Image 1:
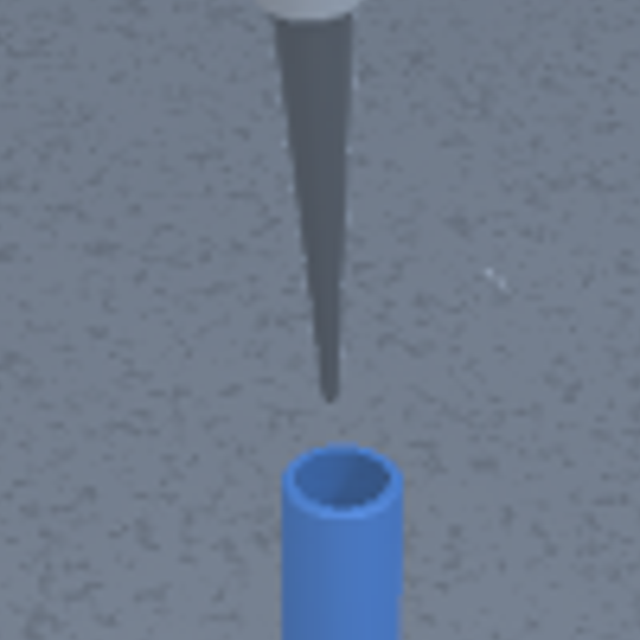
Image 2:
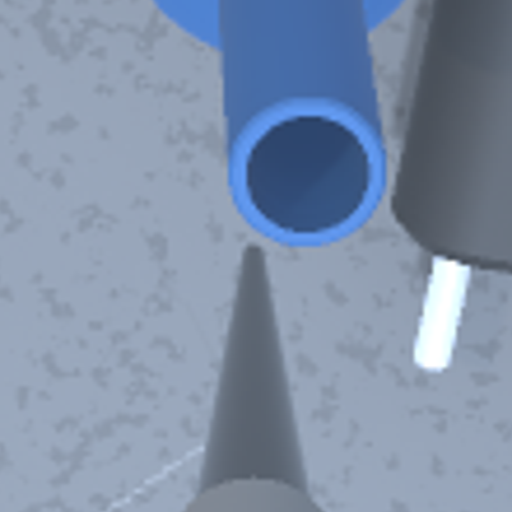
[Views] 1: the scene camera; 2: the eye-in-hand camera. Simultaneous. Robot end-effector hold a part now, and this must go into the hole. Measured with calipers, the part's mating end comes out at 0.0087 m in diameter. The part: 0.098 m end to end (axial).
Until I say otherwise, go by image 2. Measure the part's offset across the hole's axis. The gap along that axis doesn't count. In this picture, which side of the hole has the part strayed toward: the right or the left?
It has strayed toward the left.

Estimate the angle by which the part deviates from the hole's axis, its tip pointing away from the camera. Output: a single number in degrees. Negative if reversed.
2

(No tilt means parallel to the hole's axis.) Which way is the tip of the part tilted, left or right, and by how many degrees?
Right, 2 degrees

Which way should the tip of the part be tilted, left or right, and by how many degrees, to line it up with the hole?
Left, 2 degrees
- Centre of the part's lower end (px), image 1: (330, 396)
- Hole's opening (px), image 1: (341, 478)
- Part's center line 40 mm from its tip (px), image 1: (314, 63)
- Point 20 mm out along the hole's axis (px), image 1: (342, 320)
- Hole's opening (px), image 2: (307, 175)
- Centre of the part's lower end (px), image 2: (253, 254)
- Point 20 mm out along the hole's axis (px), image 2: (319, 284)
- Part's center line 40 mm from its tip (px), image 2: (253, 496)
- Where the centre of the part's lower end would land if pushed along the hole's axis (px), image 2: (248, 180)
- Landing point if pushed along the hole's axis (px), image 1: (329, 505)

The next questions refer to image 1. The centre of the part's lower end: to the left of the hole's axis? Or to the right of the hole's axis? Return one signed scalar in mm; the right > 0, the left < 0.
-1.2

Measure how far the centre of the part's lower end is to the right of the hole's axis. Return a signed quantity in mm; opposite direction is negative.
-1.2
